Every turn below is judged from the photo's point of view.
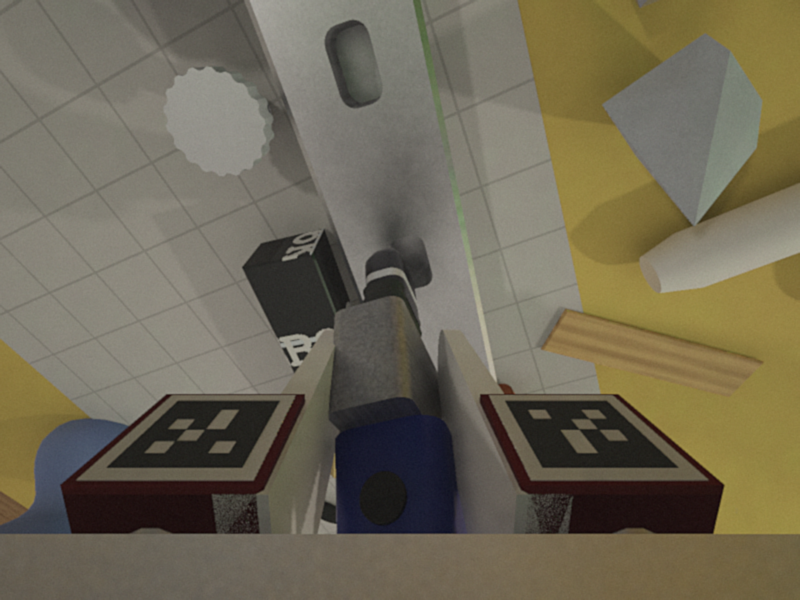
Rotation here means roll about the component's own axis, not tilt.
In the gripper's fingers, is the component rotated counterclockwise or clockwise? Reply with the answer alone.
Counterclockwise
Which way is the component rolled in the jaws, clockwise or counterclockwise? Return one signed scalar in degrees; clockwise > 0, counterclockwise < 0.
-19
